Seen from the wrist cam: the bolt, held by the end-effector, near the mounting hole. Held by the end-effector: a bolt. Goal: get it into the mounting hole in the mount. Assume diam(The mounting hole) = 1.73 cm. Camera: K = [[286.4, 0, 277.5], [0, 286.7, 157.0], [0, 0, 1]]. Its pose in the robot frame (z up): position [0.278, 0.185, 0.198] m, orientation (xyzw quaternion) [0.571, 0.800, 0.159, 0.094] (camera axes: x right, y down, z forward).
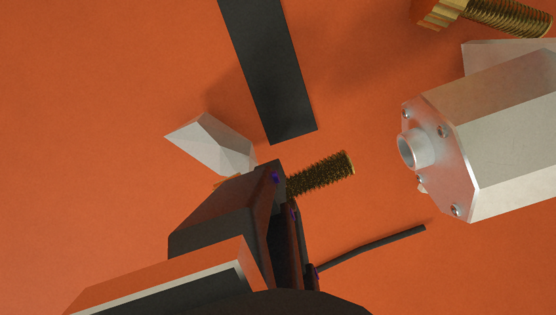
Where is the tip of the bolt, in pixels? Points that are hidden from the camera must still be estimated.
[349, 161]

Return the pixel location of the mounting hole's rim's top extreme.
[399, 137]

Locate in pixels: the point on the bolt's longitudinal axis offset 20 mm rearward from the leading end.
[315, 176]

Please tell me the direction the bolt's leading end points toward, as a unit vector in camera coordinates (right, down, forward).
[0.91, -0.40, -0.03]

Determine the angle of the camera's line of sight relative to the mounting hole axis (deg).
73

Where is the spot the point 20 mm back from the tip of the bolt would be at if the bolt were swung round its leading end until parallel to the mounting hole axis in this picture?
[314, 174]

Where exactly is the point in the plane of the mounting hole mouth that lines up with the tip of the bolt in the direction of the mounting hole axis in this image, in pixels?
[403, 142]

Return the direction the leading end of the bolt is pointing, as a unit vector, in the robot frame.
[-0.67, 0.74, -0.09]

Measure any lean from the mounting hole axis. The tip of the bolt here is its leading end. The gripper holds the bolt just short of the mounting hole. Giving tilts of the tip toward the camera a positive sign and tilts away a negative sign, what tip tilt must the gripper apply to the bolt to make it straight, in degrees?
+4°

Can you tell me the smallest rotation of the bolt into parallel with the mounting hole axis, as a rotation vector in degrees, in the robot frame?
[4, 3, -2]

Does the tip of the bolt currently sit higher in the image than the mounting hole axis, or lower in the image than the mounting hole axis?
Higher

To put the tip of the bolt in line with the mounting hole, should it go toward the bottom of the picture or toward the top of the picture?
Down

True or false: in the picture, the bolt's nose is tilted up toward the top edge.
True

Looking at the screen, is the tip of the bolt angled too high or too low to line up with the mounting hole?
Too high
